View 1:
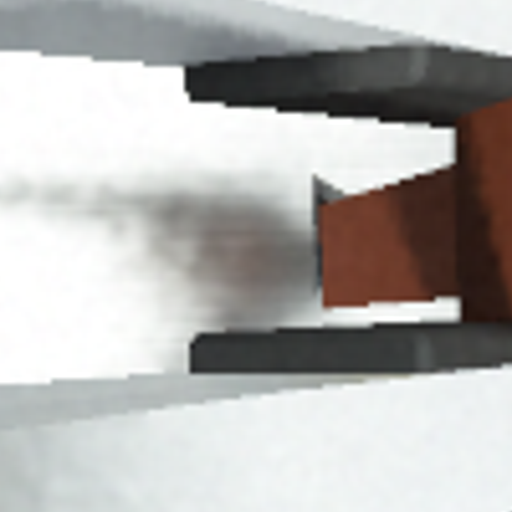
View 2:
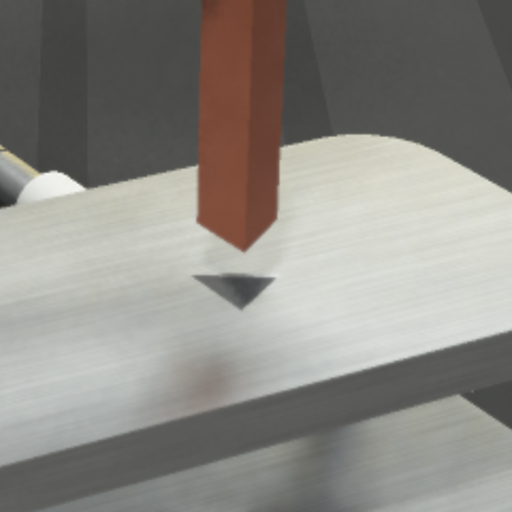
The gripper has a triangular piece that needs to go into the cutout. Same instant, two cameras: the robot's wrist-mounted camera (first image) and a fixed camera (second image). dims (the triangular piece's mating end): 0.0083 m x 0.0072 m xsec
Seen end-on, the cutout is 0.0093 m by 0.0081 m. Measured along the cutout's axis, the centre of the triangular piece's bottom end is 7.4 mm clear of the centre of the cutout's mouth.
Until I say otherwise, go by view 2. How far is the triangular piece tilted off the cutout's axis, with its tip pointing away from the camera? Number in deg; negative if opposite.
1.9

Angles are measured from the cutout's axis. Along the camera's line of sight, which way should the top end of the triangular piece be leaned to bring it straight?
Away from the camera

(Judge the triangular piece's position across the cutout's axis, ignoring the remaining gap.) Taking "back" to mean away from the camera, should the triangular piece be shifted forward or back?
back

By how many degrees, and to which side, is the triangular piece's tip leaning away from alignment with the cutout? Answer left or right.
4.4 degrees, right
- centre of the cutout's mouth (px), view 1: (347, 233)
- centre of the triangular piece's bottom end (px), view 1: (350, 256)
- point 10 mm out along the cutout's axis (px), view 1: (384, 229)
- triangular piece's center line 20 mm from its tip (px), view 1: (411, 245)
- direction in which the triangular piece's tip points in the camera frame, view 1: [-0.33, 0.04, 0.94]
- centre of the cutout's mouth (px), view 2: (235, 285)
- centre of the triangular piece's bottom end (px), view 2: (239, 233)
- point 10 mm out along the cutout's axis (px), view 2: (246, 199)
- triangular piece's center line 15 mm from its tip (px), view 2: (243, 99)
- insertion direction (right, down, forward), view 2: [-0.01, 0.85, 0.53]
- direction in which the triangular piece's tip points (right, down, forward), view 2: [0.07, 0.84, 0.54]
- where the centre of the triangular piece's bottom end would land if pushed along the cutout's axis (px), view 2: (231, 297)
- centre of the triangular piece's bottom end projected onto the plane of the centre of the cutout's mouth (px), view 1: (324, 258)
